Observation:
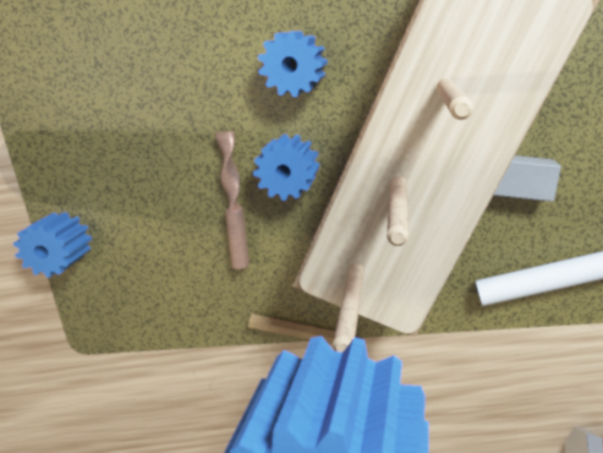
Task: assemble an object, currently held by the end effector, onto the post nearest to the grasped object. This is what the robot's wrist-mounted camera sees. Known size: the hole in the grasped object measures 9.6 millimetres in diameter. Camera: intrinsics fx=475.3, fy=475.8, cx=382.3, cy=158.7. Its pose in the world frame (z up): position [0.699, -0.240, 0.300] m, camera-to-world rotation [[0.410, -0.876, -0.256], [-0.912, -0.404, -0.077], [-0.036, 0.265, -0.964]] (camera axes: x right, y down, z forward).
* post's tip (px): (397, 238)
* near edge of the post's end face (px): (398, 231)
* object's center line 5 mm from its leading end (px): (336, 431)
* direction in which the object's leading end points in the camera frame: [0.10, -0.24, 0.97]
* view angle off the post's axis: 25°
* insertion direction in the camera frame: [0.04, -0.26, 0.96]
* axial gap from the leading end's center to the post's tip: 84.7 mm
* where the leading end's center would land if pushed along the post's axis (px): (367, 240)
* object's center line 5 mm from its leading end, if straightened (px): (338, 431)
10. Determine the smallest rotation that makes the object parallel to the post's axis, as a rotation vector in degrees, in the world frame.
[4, 0, 0]
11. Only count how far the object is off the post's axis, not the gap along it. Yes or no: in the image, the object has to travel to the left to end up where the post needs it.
No
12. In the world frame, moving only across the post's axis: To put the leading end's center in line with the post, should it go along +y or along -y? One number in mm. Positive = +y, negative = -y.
-9.9
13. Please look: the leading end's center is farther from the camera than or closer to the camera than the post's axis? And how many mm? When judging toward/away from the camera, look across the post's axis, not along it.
2.3 mm farther
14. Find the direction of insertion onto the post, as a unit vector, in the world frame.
[0.00, 0.00, -1.00]
